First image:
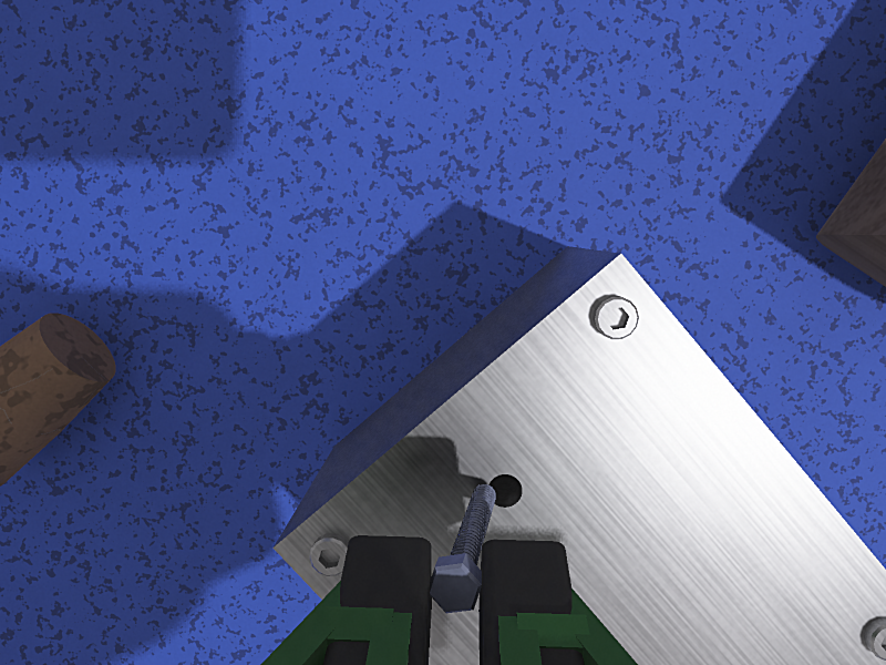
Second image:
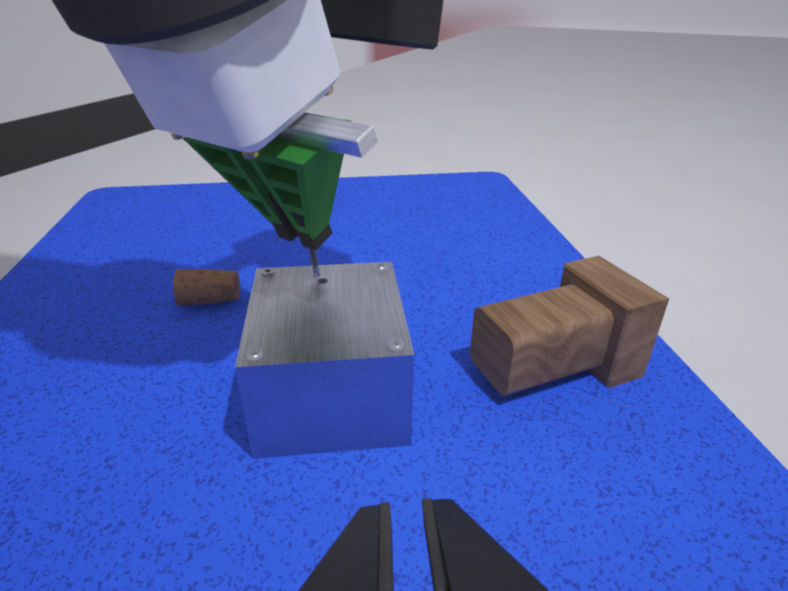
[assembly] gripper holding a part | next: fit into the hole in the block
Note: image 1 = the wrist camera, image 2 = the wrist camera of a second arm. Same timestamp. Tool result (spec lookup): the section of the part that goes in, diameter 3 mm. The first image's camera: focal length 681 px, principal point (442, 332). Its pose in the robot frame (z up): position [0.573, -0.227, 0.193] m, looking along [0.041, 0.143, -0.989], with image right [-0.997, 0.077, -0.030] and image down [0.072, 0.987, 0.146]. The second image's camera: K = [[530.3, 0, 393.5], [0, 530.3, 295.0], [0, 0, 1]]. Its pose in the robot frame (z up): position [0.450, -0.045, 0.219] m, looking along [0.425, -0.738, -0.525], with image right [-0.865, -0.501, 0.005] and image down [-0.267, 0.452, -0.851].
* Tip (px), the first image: (484, 494)
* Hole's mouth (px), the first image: (504, 490)
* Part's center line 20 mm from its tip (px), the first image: (459, 571)
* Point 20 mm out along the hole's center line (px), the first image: (517, 566)
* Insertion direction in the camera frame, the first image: [0.03, -0.15, 0.99]
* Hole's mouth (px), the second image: (322, 281)
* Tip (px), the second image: (317, 276)
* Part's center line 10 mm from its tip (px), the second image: (313, 253)
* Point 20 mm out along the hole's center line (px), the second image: (319, 236)
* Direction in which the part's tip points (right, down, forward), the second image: [0.12, 0.89, 0.45]
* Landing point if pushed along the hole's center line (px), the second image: (317, 279)
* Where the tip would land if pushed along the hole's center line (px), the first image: (484, 490)

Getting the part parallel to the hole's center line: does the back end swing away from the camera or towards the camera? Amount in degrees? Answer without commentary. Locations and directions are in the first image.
Away, 1 degree

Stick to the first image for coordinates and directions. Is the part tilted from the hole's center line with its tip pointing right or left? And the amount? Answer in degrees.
Right, 9 degrees

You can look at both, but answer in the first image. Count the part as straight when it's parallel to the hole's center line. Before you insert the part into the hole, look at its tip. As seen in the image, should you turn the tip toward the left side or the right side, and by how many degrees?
The left side, 9 degrees

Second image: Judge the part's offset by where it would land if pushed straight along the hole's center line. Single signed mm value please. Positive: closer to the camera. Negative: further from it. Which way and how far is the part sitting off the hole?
-1.8

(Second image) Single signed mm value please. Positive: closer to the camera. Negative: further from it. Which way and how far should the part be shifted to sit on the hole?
1.8
